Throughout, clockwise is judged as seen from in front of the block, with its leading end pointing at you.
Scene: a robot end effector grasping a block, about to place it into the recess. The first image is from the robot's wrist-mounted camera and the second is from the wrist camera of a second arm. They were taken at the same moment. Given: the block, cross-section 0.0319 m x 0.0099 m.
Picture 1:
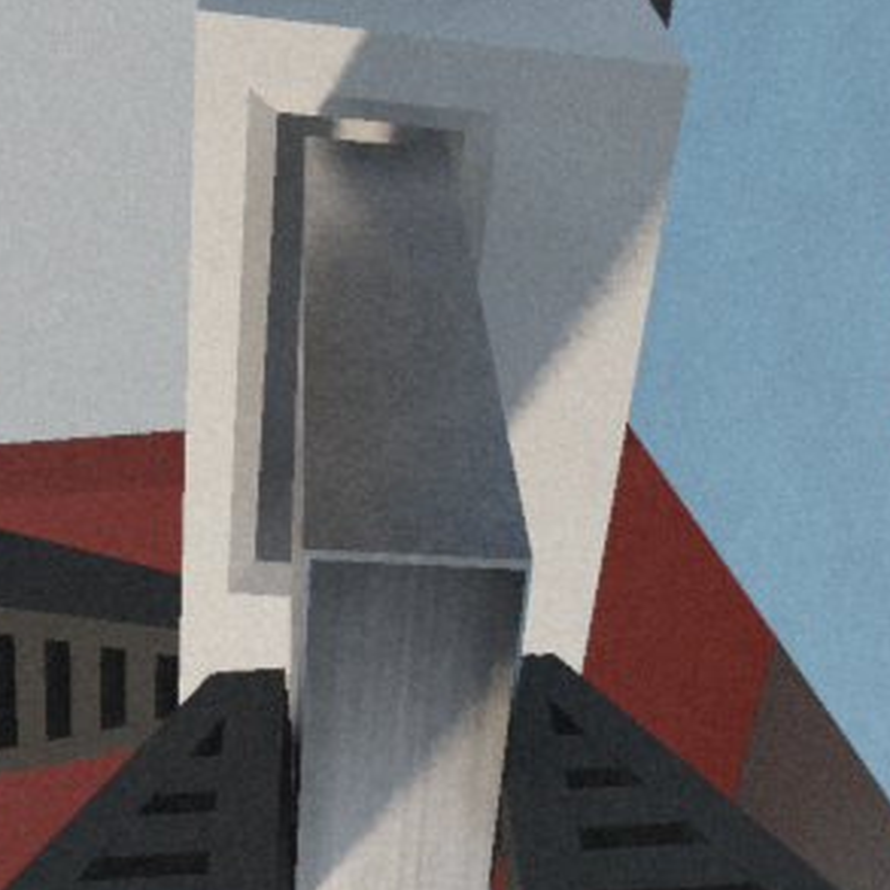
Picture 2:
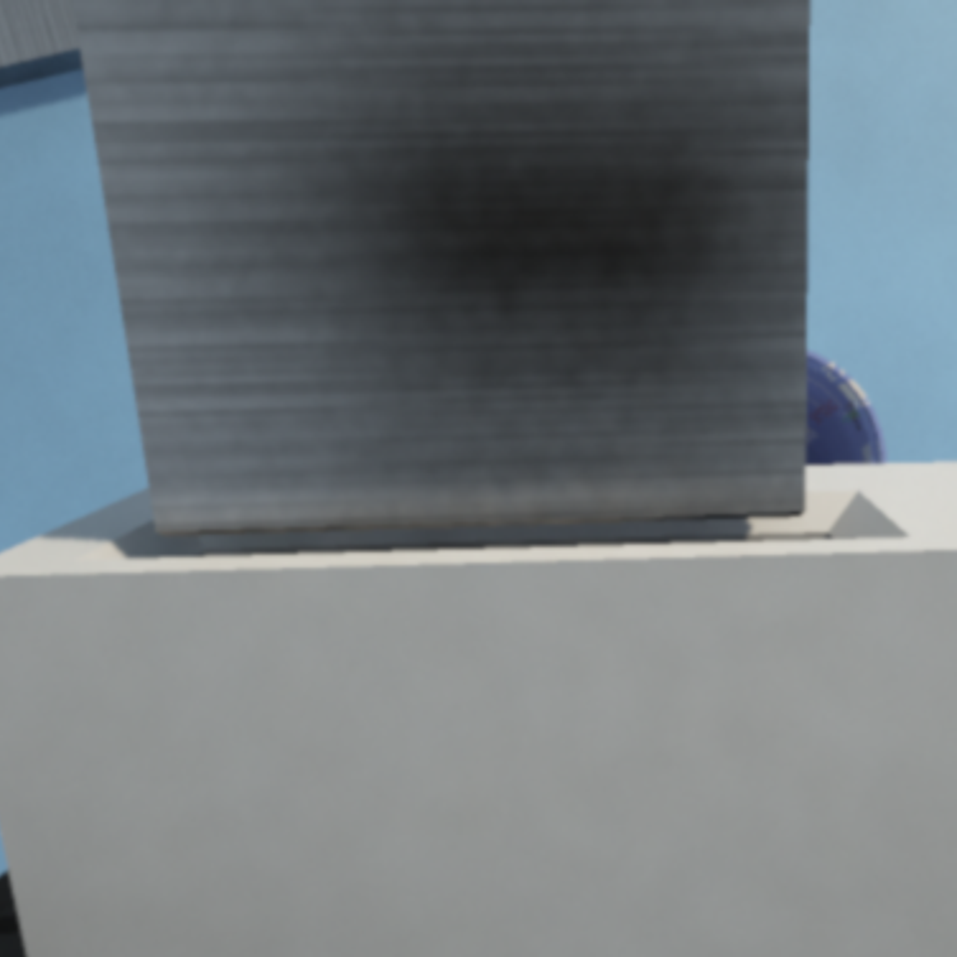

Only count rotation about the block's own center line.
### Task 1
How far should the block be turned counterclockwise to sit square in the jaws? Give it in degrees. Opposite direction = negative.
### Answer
-6
